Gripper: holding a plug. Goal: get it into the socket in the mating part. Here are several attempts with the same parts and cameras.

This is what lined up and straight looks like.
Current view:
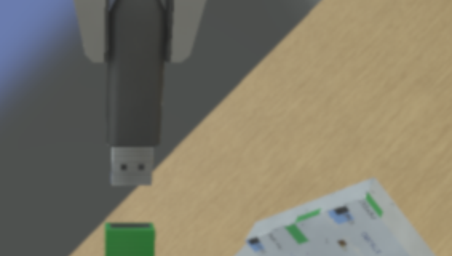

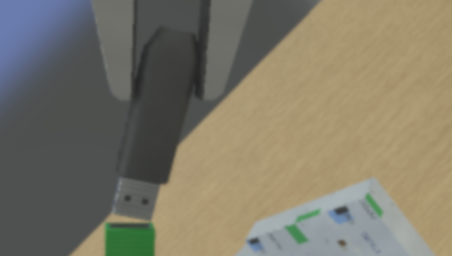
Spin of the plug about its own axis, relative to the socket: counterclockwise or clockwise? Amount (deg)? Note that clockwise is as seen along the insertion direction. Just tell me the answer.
0.0 degrees

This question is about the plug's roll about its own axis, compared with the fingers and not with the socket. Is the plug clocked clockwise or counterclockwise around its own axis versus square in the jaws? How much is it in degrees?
0.1 degrees clockwise
